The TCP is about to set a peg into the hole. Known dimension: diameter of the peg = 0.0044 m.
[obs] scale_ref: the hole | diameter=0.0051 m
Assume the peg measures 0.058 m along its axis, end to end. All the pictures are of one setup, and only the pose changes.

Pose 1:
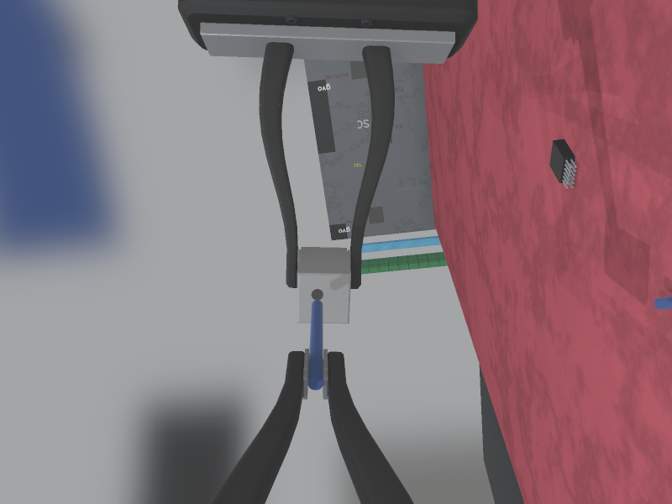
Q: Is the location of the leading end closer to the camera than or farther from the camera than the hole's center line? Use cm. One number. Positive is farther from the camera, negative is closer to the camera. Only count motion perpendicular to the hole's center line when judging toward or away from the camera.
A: 0.00

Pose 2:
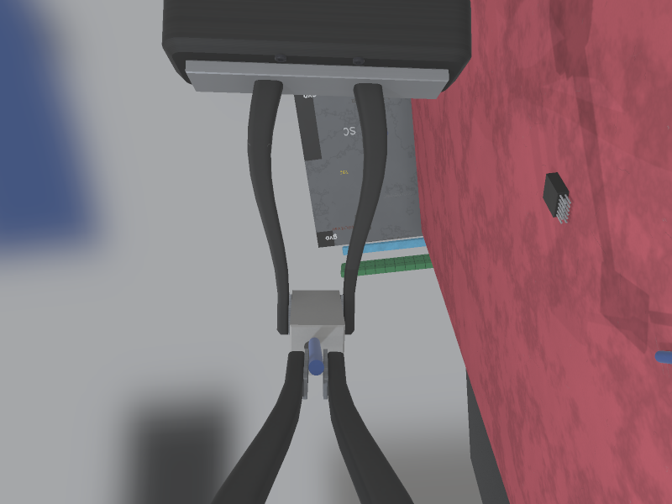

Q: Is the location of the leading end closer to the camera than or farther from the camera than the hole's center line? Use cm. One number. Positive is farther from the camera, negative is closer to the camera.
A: -0.23

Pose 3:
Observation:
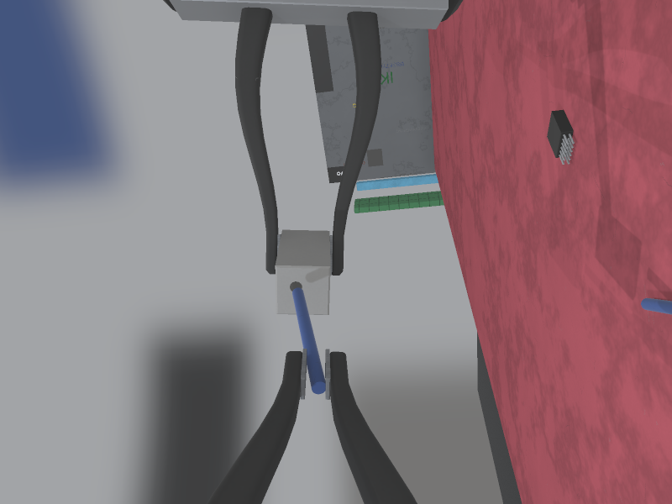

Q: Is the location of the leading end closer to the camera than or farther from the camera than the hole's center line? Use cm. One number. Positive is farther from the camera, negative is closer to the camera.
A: -0.15

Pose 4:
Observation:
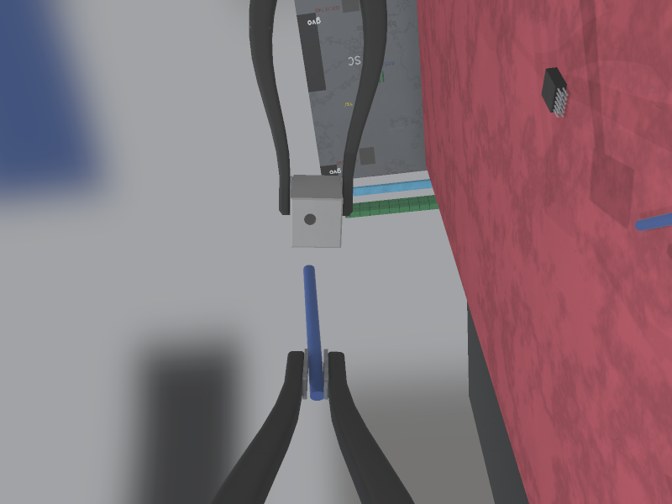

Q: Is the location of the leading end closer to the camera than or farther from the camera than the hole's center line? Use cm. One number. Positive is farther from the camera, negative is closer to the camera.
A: +0.99

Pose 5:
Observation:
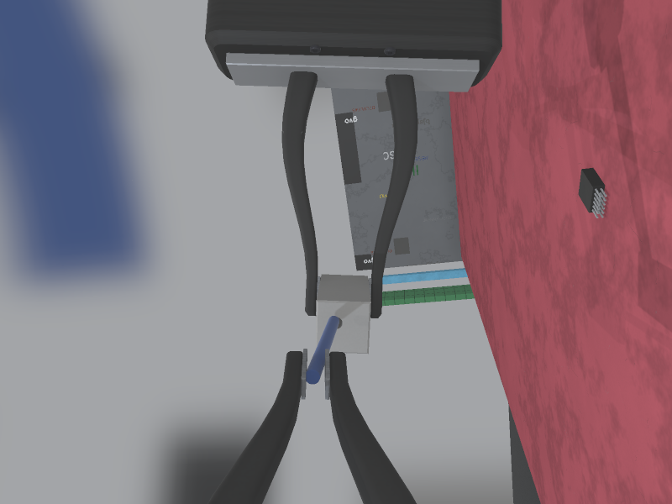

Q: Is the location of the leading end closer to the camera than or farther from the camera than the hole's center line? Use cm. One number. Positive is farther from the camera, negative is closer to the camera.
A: -0.23

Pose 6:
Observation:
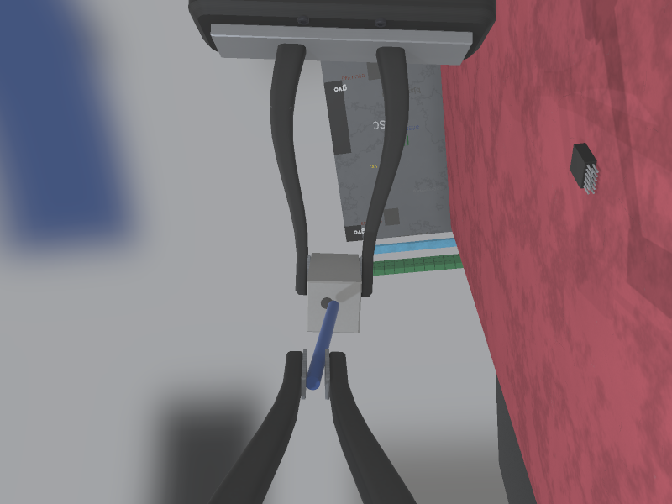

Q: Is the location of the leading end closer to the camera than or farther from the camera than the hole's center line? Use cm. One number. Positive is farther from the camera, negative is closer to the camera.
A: -0.10

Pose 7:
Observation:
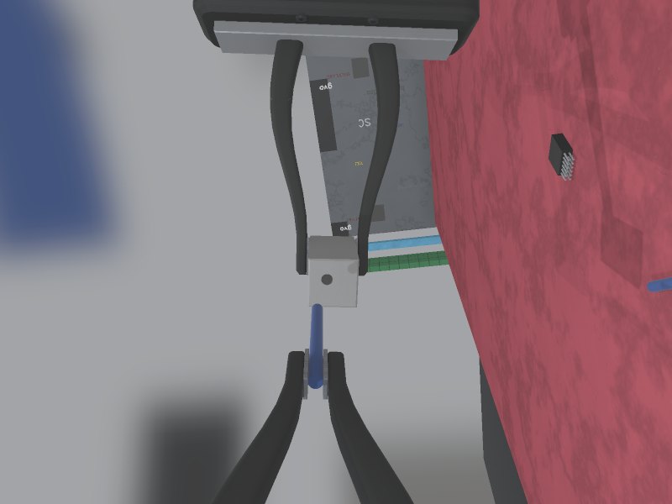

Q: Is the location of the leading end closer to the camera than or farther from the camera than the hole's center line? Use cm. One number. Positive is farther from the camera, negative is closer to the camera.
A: +0.39

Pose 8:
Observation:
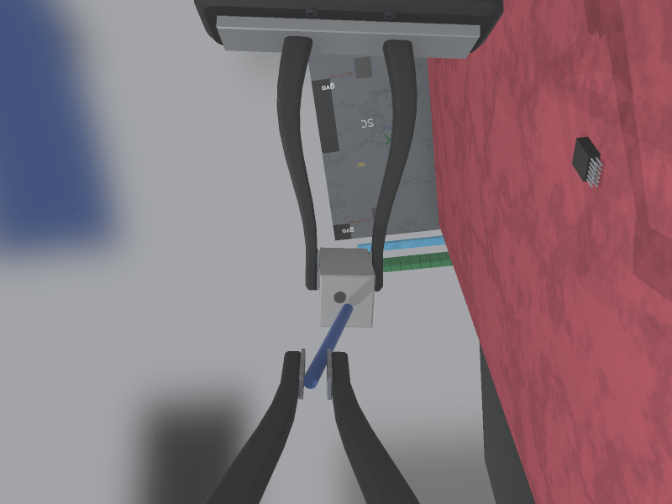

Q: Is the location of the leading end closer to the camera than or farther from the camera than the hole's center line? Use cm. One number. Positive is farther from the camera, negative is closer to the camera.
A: +0.33
